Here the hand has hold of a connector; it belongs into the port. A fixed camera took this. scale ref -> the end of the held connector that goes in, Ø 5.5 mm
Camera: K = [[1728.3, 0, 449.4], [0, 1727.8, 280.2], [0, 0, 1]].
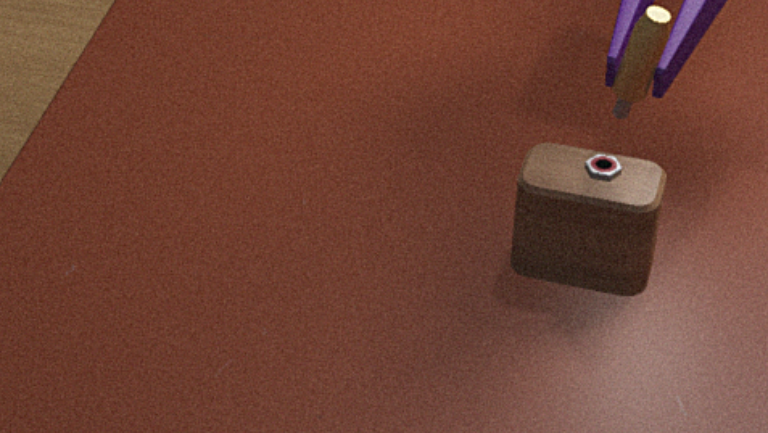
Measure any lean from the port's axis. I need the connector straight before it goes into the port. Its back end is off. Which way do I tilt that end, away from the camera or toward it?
Away from the camera.

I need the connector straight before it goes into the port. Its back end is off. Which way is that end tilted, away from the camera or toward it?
Toward the camera.

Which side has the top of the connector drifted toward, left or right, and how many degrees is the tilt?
Right, 11.0°

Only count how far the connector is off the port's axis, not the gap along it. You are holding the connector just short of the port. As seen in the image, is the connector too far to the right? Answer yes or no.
Yes
